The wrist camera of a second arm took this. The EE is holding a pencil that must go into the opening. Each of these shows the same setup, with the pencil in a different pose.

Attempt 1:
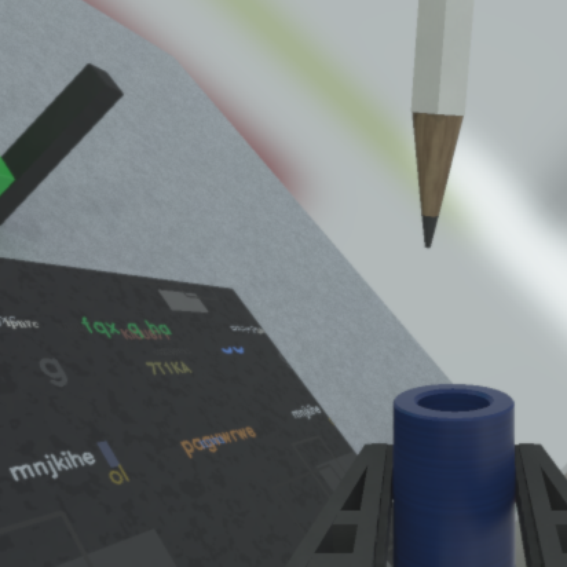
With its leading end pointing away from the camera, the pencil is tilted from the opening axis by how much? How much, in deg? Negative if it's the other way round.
+10
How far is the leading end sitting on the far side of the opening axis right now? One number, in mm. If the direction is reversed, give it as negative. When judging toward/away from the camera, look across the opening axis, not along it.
+0.9
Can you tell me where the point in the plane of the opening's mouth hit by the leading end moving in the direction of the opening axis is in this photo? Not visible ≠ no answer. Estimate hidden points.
(427, 397)

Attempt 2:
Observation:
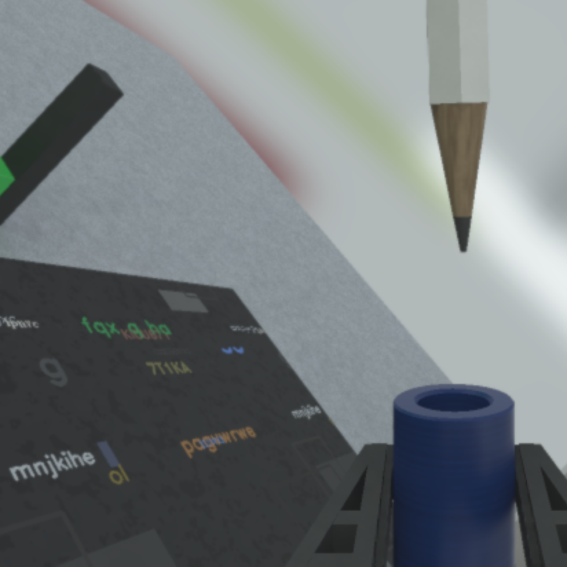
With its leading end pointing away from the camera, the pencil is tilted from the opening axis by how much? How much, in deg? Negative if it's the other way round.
+8
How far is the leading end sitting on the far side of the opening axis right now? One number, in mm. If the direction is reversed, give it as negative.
-10.0
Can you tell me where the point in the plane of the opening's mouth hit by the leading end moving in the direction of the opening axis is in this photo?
(463, 417)

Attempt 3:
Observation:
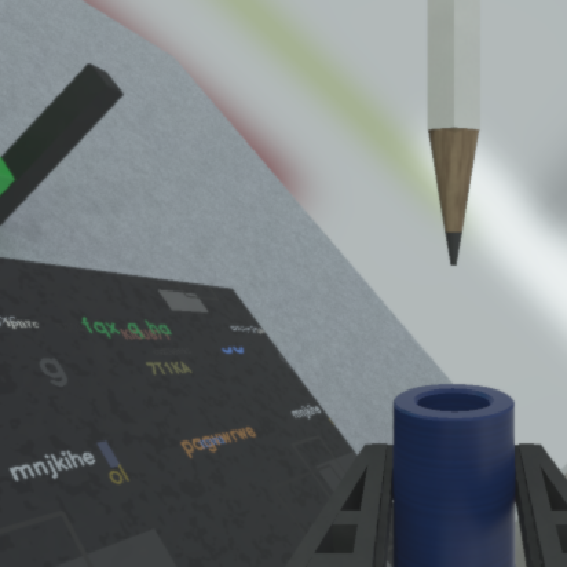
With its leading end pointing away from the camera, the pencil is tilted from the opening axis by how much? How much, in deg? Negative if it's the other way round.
0
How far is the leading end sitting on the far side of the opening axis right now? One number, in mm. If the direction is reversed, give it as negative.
0.0
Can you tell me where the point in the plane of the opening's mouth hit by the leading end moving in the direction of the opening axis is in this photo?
(453, 399)

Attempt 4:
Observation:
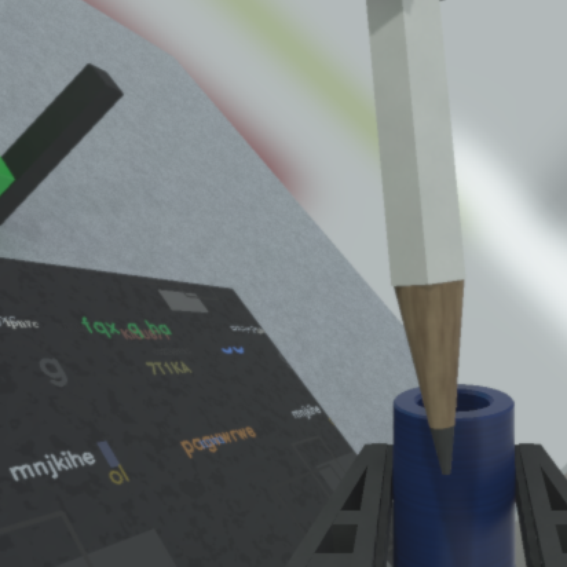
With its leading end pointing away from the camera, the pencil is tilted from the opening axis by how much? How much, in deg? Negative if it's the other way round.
-2
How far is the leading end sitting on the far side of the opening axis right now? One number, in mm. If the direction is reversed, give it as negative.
-34.7
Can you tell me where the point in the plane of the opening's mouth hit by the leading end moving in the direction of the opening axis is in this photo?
(446, 479)

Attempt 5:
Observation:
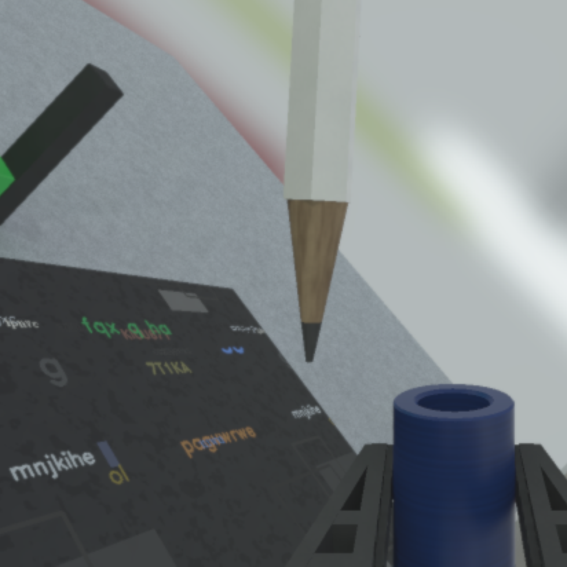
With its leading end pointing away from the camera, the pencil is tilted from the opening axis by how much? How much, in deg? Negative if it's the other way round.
-1
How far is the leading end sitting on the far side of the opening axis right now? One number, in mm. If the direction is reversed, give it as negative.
-17.3
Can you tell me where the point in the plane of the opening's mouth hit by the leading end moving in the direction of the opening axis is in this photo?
(309, 436)

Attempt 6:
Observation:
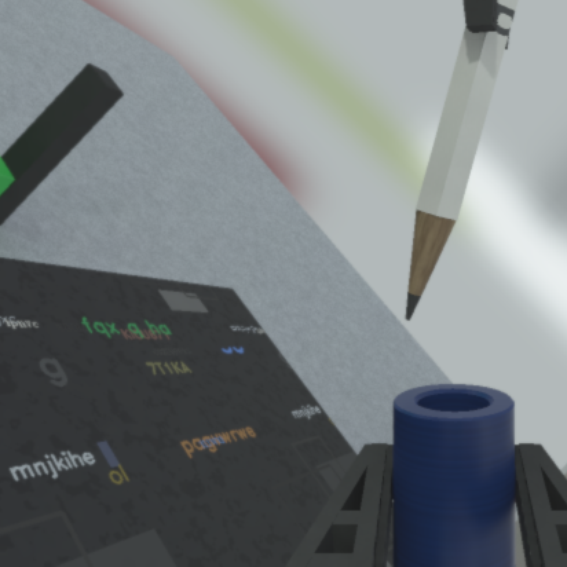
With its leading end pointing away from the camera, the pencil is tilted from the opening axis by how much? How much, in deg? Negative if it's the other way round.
+4
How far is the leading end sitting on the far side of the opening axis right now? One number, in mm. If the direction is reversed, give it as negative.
+26.8
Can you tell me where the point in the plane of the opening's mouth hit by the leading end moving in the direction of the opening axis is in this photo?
(407, 364)

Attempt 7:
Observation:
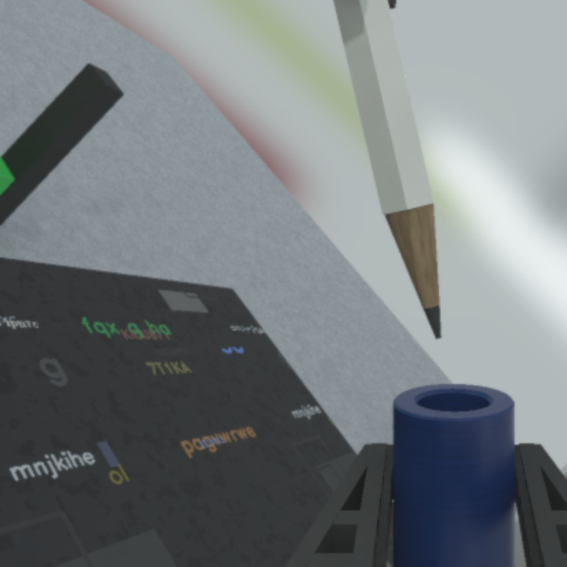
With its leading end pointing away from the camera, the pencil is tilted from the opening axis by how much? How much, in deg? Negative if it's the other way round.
+3
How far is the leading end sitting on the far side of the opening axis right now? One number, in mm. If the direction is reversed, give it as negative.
+1.3
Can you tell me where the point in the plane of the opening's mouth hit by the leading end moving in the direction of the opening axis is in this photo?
(438, 397)

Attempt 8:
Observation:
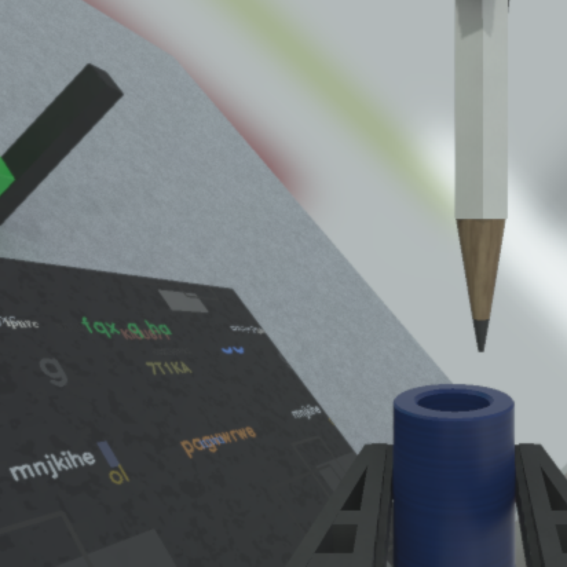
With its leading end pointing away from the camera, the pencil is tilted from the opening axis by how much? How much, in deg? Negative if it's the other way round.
0
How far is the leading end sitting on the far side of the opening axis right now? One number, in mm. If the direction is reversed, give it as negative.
+1.7
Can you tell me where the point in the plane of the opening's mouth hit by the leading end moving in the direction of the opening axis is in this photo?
(481, 397)
